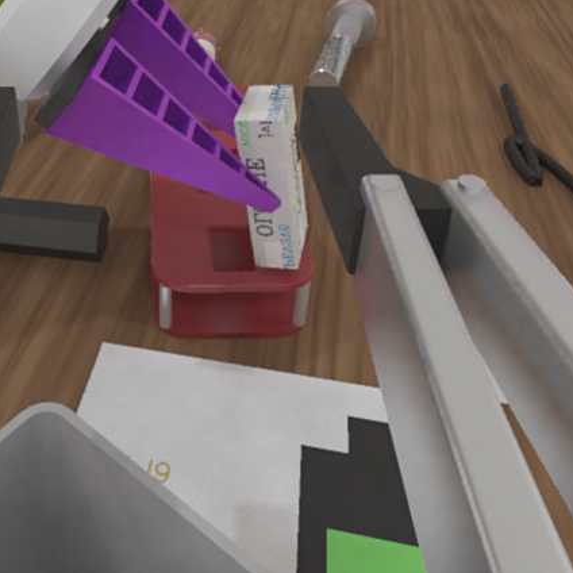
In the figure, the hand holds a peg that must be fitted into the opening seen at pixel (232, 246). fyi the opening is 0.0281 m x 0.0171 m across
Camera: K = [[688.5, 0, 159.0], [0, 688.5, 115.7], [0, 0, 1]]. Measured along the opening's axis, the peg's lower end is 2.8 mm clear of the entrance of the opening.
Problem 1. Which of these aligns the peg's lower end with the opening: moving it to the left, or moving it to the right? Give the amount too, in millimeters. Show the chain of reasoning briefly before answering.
Bottom at (282, 245), opening at (232, 246)
Gap along the axis ≈ 2.8 mm
Pushed straight in, it lands at (281, 250)
Its miss has a component of 49.9 px to the right
Scale that way ≈ 2.43 px/mm
Offset = 49.9 / 2.43 = 20.5 mm
Final answer: Left, 20.5 mm

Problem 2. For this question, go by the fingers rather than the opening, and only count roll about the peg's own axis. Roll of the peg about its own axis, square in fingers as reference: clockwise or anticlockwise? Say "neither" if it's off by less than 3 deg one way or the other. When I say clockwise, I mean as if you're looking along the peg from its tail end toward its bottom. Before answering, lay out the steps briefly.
Across its bottom, its midline runs from (262, 244) to (302, 246)
Square in the fingers, that would run from (262, 245) to (303, 244)
So it's rolled about 7° clockwise
Final answer: Clockwise

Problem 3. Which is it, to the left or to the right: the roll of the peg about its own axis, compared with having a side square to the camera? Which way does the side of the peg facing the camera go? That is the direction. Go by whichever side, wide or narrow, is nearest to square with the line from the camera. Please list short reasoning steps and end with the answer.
Across its bottom, its midline runs from (262, 244) to (302, 246)
Square to the camera, that would run from (262, 247) to (302, 243)
So it's rolled about 14° to the left
Final answer: Left

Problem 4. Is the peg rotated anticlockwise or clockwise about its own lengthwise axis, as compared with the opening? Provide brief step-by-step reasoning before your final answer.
Across its bottom, its midline runs from (262, 244) to (302, 246)
Matched to the opening, that would run from (262, 248) to (302, 242)
So it's rolled about 19° clockwise
Final answer: Clockwise

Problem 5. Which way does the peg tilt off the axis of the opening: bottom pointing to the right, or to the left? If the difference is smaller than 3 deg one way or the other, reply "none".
Right
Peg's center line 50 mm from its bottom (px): (269, 141)
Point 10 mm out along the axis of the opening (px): (233, 227)
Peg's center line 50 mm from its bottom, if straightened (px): (293, 141)
